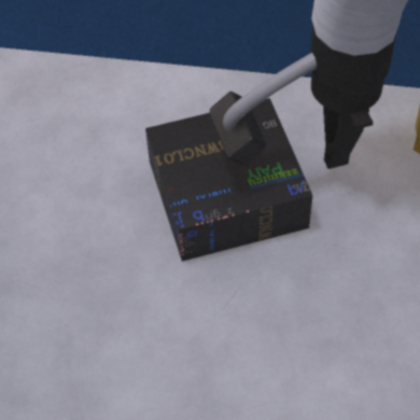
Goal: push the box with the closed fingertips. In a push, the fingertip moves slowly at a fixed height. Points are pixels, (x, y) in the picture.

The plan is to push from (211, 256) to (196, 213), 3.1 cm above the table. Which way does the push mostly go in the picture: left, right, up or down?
up

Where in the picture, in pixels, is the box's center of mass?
(226, 178)

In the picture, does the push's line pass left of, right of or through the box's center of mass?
Left of it

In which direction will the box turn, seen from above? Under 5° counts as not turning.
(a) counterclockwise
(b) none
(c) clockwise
c
